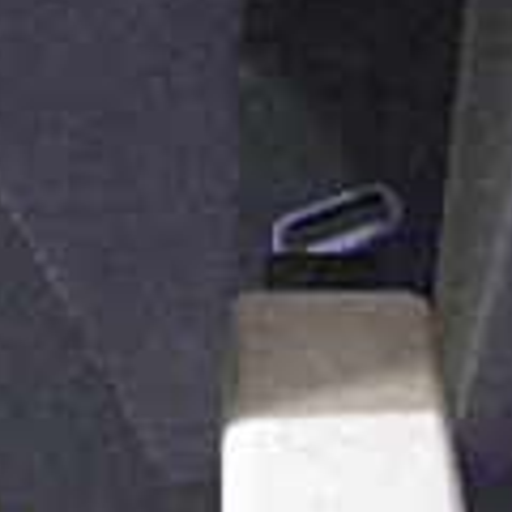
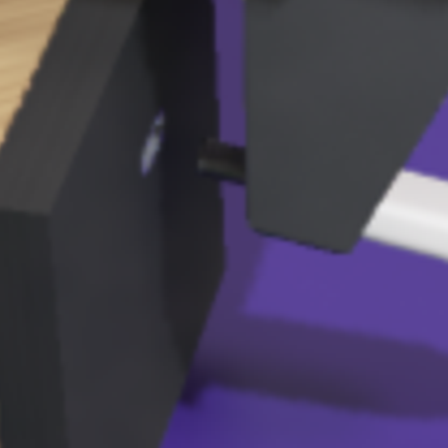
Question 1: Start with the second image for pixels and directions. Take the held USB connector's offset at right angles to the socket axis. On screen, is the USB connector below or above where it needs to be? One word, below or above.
below
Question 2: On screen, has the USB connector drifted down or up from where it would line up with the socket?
Down
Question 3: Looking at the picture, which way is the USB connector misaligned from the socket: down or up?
Down
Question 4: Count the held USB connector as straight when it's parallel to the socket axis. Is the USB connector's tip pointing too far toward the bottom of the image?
No
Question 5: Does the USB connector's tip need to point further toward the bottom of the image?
Yes
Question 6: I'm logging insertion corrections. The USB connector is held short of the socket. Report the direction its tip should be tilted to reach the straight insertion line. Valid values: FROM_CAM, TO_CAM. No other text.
FROM_CAM
